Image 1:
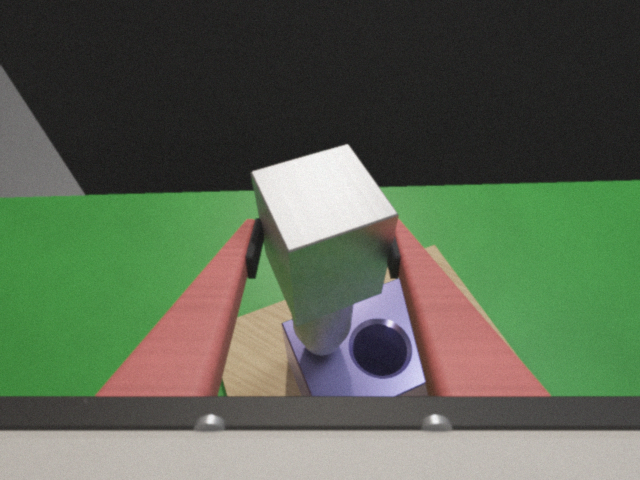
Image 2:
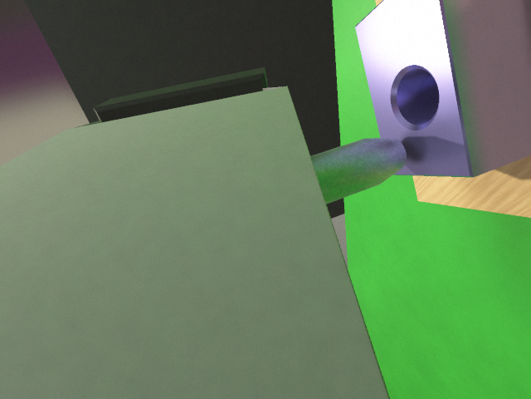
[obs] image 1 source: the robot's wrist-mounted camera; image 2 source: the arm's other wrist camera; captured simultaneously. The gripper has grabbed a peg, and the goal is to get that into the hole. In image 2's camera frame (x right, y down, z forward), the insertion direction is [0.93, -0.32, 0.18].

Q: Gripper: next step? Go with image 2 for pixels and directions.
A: Move the peg 22 mm toward the top of the picture and 14 mm toward the viewer. Then push it straight in.
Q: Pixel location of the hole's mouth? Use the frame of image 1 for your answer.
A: [380, 347]
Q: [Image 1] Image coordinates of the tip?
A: [322, 337]
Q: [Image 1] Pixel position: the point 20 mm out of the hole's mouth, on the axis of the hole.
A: [385, 327]
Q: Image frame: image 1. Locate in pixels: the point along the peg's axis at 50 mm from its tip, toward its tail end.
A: [321, 274]
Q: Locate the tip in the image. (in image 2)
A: [394, 153]
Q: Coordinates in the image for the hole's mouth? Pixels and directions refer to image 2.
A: [412, 99]
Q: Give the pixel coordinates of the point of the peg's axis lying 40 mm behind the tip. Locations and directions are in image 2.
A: [323, 178]
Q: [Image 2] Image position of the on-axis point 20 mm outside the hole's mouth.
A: [374, 110]
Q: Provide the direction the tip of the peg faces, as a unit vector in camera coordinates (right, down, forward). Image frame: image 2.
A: [0.93, -0.32, 0.18]
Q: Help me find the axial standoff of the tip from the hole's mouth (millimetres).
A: 6 mm
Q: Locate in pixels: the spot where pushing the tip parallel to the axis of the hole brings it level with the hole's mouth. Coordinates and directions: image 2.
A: [403, 150]
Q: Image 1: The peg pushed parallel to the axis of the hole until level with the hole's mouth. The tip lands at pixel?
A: [322, 342]
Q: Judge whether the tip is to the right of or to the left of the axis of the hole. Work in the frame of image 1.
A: left
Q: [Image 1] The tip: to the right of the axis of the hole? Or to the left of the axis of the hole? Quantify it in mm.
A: left, 26 mm
